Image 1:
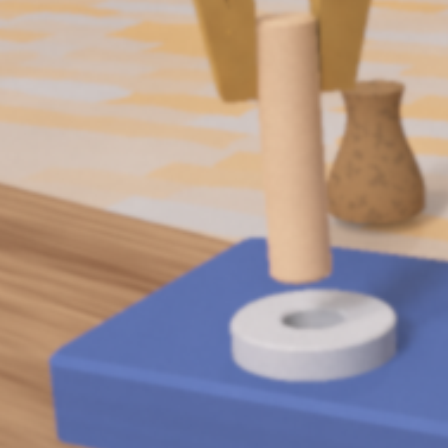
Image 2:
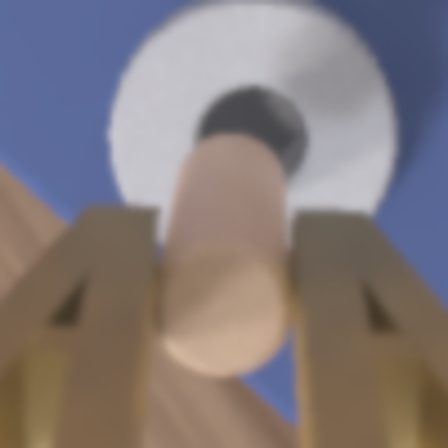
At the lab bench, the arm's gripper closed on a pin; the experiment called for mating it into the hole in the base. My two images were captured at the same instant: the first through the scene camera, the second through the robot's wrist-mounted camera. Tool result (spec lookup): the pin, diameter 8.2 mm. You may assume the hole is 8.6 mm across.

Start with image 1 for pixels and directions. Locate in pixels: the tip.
(301, 276)

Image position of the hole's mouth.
(313, 317)

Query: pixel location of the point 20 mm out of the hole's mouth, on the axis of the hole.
(306, 174)

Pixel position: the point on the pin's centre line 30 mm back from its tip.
(285, 50)

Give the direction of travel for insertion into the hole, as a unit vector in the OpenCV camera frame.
[0.06, 0.93, 0.37]

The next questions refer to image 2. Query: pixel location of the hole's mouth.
(253, 141)

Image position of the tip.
(230, 186)

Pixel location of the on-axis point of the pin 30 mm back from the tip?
(224, 291)

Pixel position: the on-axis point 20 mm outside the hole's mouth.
(256, 210)

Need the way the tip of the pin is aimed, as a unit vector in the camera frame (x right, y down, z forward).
[0.02, -0.23, 0.97]

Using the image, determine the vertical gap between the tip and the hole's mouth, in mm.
6.8 mm

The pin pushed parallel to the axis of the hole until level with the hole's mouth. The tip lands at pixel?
(230, 163)

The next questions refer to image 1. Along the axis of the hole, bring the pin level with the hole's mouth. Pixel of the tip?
(304, 323)

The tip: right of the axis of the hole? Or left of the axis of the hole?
Left

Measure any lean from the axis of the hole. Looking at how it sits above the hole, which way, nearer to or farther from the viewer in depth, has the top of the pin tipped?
Away from the viewer

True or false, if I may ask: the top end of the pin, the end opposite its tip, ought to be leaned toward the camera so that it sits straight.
True

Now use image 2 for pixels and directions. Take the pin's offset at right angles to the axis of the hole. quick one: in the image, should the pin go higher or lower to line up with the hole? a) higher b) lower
a

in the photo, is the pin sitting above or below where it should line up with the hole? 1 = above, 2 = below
2
